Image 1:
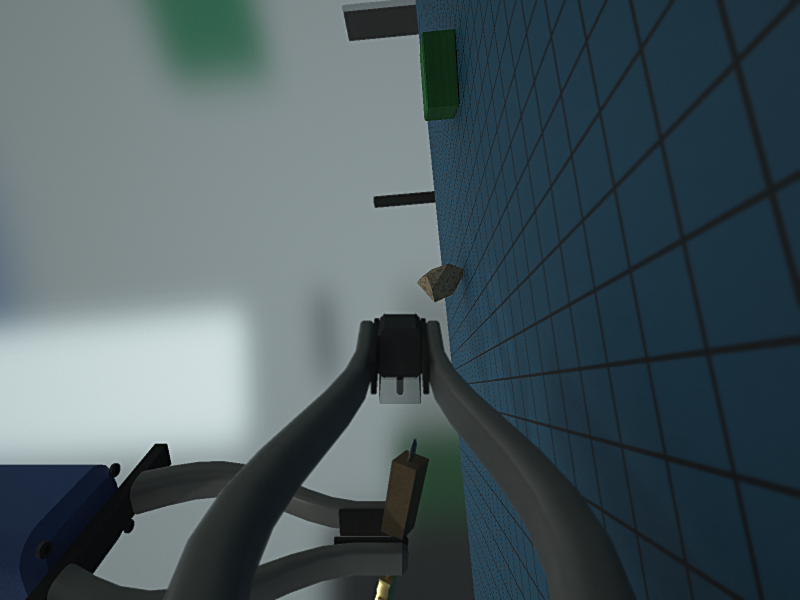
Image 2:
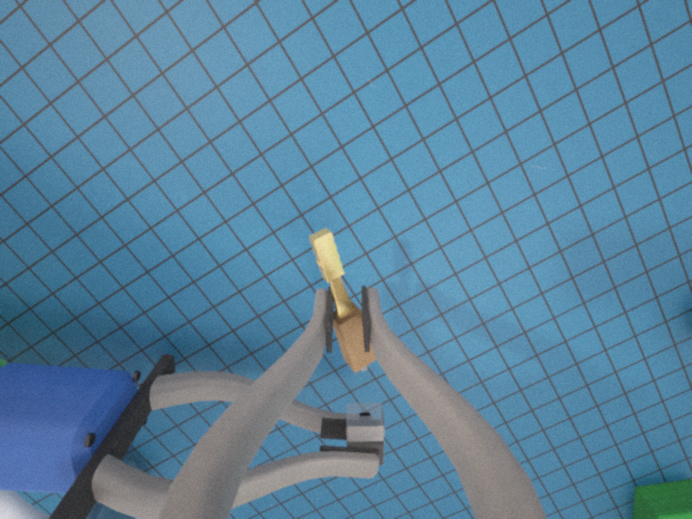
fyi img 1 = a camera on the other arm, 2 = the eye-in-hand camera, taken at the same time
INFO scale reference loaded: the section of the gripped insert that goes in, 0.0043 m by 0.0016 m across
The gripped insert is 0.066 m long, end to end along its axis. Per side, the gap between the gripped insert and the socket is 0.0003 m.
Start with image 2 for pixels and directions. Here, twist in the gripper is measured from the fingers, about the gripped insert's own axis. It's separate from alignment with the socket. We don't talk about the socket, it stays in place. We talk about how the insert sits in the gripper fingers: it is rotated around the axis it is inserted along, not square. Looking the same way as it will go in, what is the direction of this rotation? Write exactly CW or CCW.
CCW

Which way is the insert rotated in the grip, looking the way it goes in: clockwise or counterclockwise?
counterclockwise

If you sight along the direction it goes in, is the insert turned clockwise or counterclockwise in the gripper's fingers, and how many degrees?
Counterclockwise, 29 degrees

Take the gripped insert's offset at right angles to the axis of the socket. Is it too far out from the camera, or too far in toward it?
Too far out from the camera, 5 mm.

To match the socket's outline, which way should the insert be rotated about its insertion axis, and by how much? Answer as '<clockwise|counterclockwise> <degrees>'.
clockwise 28

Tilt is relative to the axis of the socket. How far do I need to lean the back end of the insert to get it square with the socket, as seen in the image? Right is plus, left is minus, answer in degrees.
13°

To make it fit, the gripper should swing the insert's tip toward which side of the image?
Left

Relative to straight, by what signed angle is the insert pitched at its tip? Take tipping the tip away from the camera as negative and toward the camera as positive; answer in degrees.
-11°

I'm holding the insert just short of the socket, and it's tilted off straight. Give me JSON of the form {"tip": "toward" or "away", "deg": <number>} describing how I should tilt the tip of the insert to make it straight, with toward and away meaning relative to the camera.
{"tip": "toward", "deg": 11}

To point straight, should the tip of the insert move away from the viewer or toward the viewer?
toward
